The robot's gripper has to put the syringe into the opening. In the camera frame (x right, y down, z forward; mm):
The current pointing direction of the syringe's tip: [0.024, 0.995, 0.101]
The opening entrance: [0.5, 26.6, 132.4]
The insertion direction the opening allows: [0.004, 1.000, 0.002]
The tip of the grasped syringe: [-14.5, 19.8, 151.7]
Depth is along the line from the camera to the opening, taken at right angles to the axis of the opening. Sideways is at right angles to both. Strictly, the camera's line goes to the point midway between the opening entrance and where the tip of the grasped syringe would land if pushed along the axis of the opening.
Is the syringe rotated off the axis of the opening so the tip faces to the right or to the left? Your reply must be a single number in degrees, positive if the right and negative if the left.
1.5

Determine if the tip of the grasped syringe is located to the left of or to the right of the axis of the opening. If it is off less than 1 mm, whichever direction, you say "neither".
left

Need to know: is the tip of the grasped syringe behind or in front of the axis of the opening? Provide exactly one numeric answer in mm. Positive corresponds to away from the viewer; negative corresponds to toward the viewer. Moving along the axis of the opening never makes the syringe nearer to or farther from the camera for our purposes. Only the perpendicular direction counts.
20.0

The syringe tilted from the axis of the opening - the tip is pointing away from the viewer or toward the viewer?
away
